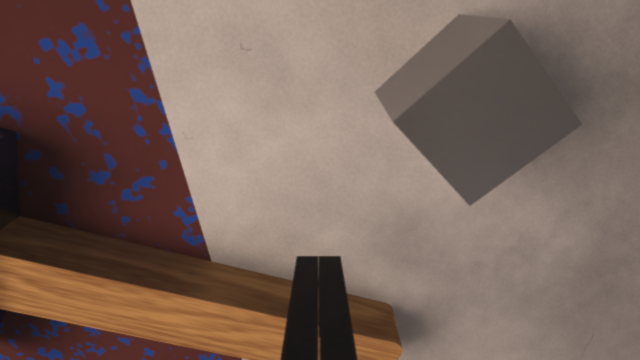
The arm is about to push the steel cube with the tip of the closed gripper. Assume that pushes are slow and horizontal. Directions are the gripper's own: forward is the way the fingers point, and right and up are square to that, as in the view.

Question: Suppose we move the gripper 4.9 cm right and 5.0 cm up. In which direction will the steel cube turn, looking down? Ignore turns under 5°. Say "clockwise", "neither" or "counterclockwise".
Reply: counterclockwise

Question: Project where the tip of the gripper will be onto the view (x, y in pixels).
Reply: (498, 119)

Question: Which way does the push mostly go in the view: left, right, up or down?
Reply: right

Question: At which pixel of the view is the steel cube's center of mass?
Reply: (464, 105)

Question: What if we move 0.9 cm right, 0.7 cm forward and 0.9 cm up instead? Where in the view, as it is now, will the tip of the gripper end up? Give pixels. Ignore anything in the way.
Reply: (345, 230)
